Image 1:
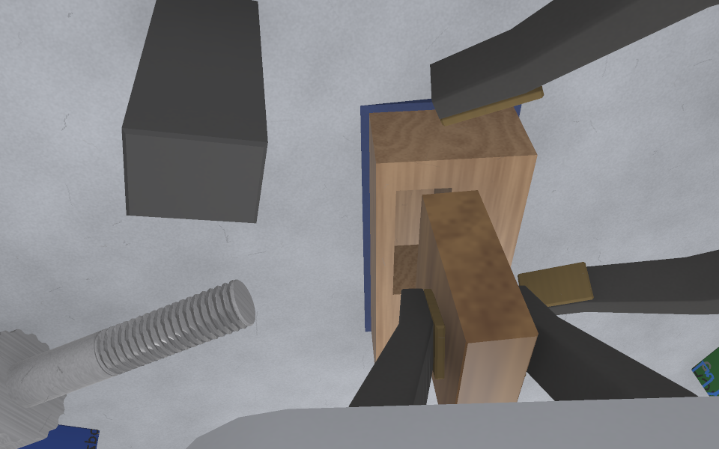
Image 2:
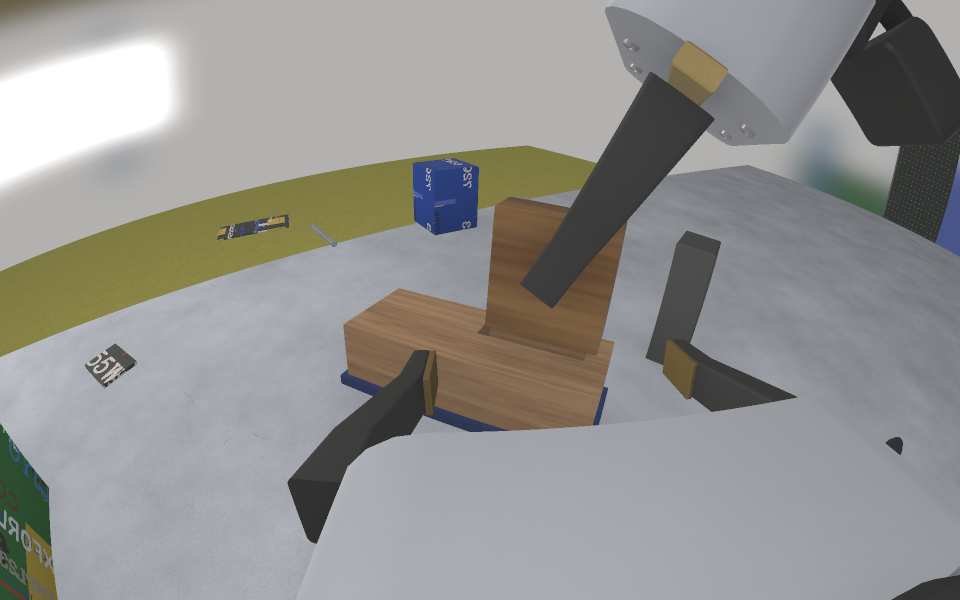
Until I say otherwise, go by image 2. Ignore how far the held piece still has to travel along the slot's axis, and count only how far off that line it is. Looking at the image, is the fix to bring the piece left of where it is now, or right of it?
The fix is to bring it left.
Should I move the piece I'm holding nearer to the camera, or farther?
I should move it farther.
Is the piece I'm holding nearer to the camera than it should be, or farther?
It's nearer than it should be.
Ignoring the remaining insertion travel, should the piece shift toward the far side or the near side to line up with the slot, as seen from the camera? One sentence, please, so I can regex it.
It should shift toward the far side.
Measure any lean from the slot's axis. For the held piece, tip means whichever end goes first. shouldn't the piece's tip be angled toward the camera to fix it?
yes
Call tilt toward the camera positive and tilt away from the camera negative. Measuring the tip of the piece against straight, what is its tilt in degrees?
-3°
